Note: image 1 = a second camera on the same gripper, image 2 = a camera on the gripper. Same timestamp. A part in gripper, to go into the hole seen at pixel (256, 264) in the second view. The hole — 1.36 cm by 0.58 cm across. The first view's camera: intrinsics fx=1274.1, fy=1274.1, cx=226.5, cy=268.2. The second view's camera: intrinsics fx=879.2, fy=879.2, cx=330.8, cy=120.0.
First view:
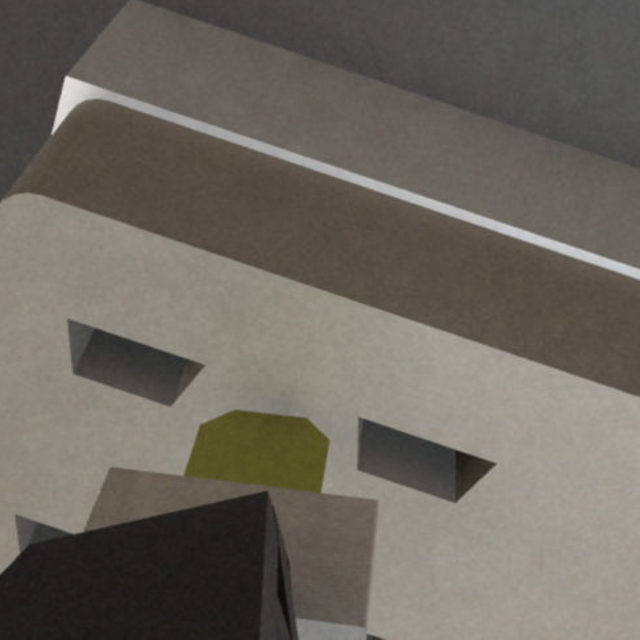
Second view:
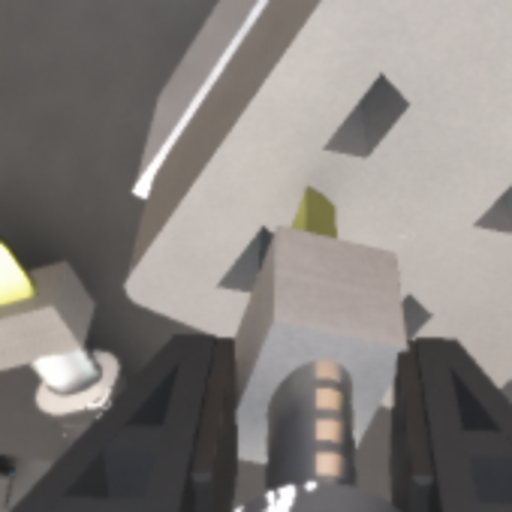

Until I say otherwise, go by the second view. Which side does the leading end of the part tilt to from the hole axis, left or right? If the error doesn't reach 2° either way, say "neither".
neither
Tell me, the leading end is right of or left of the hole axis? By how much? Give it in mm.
right, 6.9 mm
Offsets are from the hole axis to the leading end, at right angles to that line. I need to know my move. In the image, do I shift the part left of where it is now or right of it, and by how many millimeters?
Left of it, 6.9 mm
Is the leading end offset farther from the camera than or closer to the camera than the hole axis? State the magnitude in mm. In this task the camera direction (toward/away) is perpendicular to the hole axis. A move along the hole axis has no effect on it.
closer, 12.5 mm
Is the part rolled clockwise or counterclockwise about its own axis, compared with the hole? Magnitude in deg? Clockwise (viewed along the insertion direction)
counterclockwise, 15°
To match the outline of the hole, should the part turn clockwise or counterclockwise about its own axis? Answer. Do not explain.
clockwise
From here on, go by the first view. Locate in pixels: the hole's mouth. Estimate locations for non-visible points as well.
x=128, y=366
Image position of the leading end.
x=270, y=424
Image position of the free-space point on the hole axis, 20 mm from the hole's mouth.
x=72, y=496
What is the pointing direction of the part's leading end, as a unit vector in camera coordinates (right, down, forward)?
[0.16, -0.46, 0.87]
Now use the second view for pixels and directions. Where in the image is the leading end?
x=308, y=206
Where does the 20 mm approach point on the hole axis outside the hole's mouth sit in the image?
x=249, y=376
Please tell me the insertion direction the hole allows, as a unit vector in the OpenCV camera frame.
[-0.02, -0.55, 0.84]
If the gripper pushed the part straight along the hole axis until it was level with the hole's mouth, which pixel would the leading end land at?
x=308, y=197
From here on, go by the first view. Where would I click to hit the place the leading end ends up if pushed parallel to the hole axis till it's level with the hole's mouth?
x=272, y=413
